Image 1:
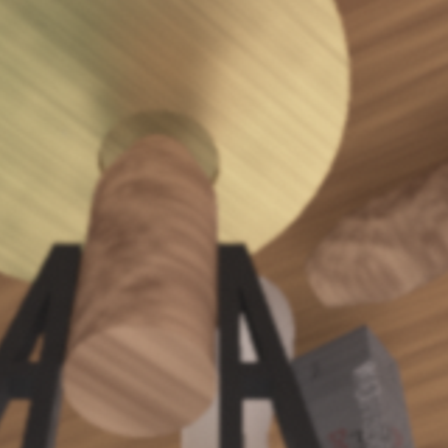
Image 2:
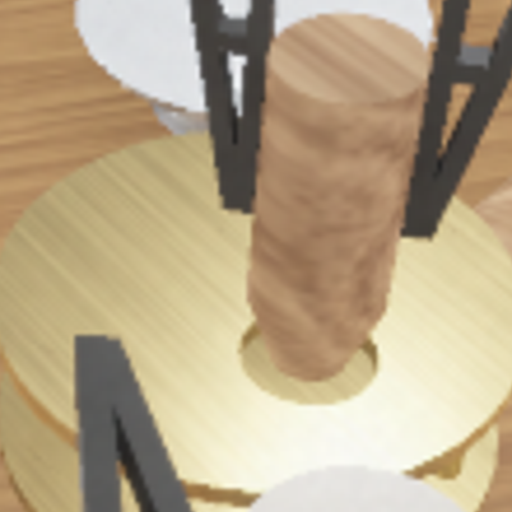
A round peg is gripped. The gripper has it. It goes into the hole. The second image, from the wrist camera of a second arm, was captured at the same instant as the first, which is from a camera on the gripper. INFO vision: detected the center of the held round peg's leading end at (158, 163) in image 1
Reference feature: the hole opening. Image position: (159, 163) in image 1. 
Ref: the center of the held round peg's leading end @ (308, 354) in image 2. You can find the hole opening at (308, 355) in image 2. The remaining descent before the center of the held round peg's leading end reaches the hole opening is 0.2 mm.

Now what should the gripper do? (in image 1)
It's lined up and straight, so push it straight in.
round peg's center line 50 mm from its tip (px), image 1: (142, 350)
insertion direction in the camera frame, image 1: [0.00, -0.61, 0.79]
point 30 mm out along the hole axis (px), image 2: (329, 210)
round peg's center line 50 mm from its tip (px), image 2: (343, 98)
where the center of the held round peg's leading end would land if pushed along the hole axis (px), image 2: (308, 354)
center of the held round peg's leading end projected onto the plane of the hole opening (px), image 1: (158, 163)
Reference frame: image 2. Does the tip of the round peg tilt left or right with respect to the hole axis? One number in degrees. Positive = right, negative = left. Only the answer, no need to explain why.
0
